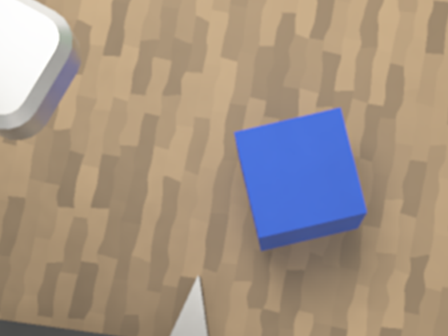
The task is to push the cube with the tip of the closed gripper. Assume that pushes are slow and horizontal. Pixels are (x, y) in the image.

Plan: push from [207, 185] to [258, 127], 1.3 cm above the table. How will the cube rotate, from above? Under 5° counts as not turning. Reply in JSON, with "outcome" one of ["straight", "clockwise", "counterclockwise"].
{"outcome": "clockwise"}
